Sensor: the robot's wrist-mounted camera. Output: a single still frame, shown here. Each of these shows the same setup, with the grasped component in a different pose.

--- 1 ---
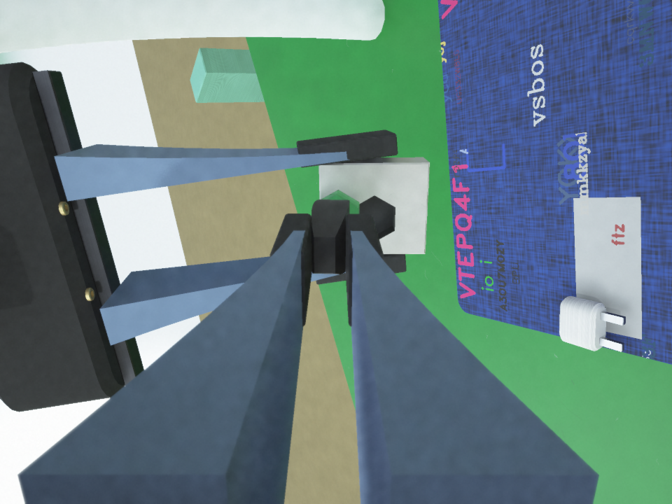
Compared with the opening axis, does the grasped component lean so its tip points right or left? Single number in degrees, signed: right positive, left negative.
+4

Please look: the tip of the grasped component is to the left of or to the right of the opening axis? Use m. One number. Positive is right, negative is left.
-0.0141

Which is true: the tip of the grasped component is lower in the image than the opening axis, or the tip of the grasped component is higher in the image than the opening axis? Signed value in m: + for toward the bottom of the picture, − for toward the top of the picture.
-0.0028

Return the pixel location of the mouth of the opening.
x=374, y=219

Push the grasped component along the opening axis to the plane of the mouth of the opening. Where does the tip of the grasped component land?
x=338, y=212

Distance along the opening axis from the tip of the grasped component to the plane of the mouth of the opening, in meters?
Unclear from nearly end-on: probably 0.0000 to 0.0060 m. A look from the side would help.

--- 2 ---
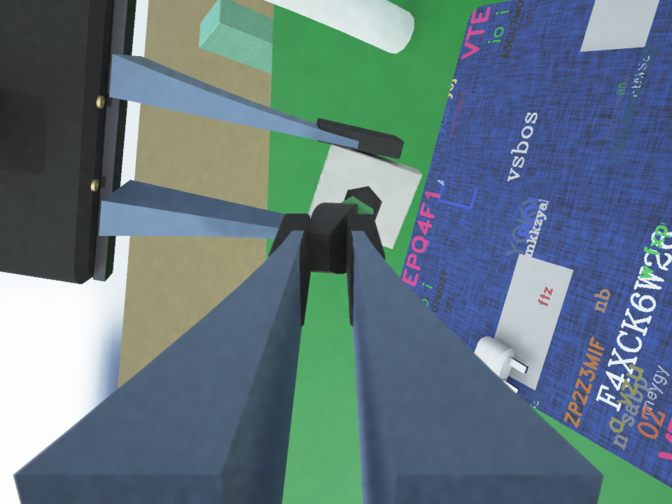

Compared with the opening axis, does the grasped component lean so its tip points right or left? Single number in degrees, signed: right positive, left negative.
+13

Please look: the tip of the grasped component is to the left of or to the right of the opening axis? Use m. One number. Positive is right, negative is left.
-0.0048

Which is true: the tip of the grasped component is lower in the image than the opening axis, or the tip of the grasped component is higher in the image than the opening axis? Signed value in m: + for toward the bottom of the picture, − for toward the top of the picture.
-0.0017

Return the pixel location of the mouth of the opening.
x=361, y=205

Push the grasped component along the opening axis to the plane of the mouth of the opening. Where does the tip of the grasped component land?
x=350, y=202

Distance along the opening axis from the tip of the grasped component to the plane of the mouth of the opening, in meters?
Unclear from nearly end-on: probably 0.0130 to 0.0370 m. A look from the side would help.

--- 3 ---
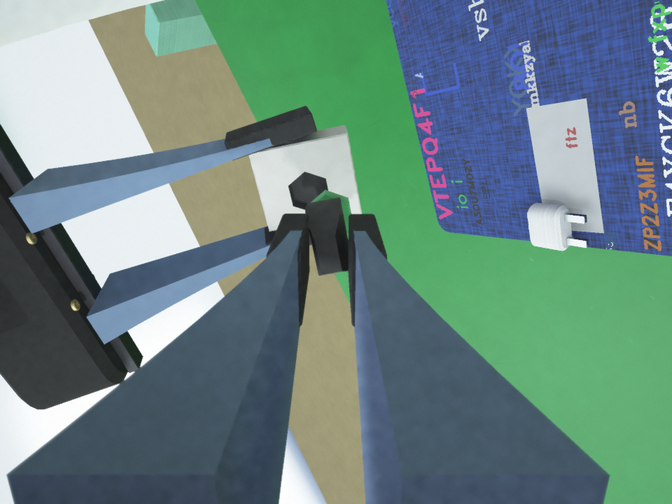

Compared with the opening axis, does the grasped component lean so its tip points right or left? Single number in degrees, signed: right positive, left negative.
+3

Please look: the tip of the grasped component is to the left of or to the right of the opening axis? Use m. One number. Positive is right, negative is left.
+0.0079

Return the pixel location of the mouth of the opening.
x=309, y=192

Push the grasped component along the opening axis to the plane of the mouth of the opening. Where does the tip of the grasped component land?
x=327, y=192

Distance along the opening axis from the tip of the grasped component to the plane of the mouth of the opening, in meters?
0.0240 m

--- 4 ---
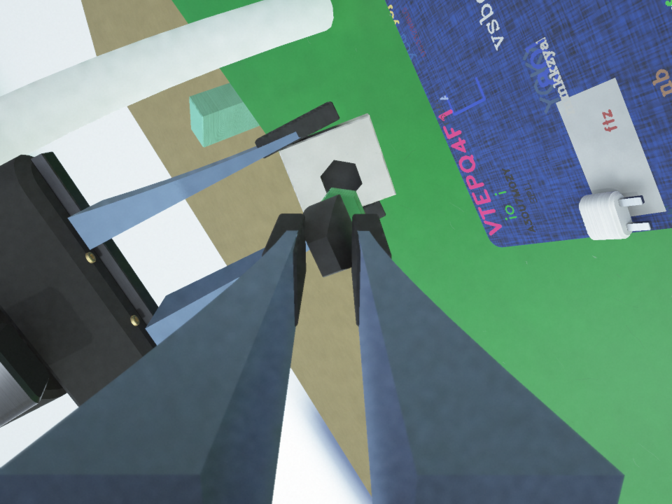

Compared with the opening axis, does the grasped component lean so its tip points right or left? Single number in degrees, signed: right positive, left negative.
+6

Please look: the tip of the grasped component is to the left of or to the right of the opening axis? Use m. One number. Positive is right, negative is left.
-0.0003

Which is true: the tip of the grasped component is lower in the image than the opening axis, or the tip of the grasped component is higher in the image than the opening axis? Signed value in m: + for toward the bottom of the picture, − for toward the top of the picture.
+0.0057

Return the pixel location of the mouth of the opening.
x=341, y=180

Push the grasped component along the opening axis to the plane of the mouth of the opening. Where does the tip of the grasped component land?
x=340, y=192

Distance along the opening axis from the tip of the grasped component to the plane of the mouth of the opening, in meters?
Unclear from nearly end-on: probably 0.0130 to 0.0360 m. A look from the side would help.

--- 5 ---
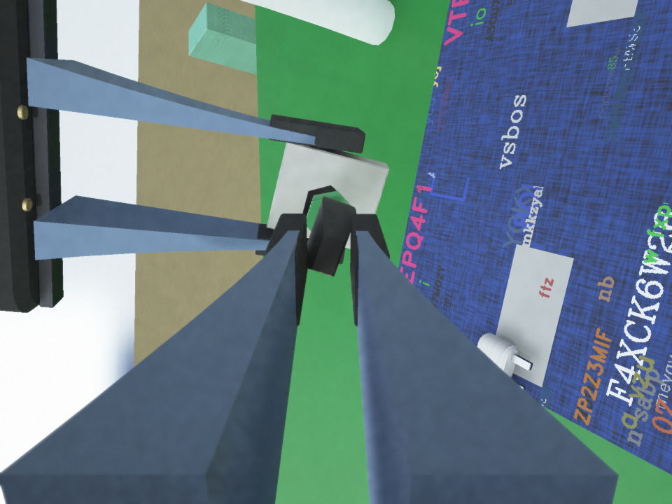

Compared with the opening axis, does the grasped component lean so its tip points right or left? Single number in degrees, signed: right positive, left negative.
0

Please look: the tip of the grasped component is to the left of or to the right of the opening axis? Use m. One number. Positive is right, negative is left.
+0.0021

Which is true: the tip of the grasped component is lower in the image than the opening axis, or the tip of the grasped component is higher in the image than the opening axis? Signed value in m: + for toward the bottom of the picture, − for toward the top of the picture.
-0.0003

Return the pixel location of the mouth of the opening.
x=325, y=207

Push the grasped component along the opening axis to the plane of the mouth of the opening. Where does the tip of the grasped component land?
x=330, y=206

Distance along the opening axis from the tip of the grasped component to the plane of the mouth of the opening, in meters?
Unclear from nearly end-on: probably 0.0000 to 0.0150 m. A look from the side would help.
